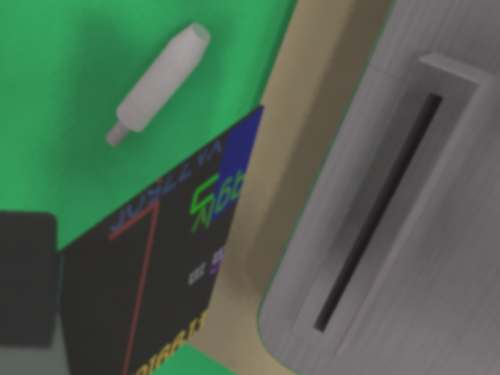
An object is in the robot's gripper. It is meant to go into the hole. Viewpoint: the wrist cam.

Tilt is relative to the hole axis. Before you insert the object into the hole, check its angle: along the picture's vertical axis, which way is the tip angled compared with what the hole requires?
Up
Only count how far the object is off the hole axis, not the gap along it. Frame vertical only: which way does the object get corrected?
Toward the bottom
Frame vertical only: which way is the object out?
Toward the top
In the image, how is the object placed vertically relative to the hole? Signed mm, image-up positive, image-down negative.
+13.8 mm
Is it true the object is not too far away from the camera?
No
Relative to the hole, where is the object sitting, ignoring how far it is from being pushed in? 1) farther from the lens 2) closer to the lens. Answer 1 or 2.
1
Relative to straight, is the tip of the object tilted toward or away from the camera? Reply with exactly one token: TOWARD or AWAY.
TOWARD
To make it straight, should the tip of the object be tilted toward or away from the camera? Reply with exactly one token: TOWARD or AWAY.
AWAY
